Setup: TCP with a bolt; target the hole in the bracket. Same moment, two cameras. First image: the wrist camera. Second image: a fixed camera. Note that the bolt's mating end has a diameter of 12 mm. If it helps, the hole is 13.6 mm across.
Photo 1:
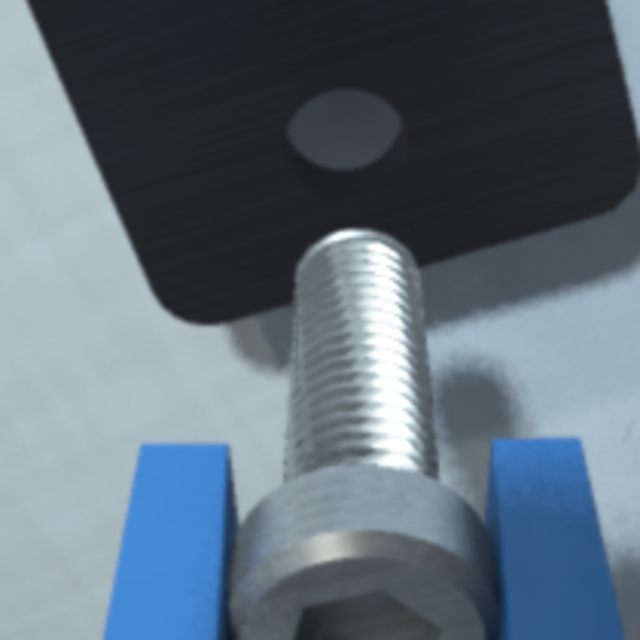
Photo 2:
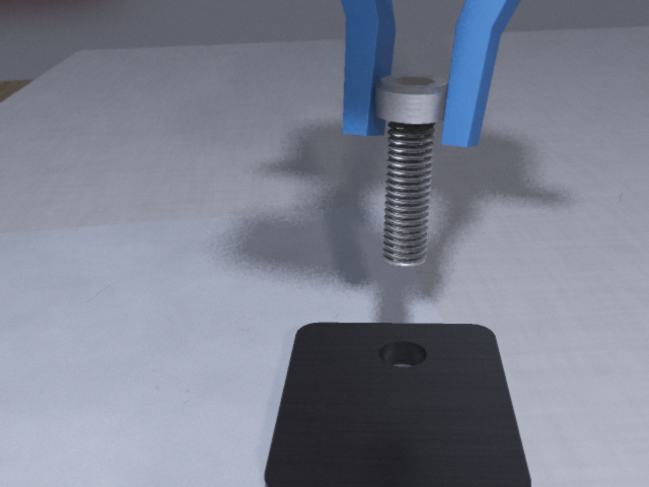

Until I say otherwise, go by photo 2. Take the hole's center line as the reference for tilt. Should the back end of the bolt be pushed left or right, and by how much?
Left, 2°
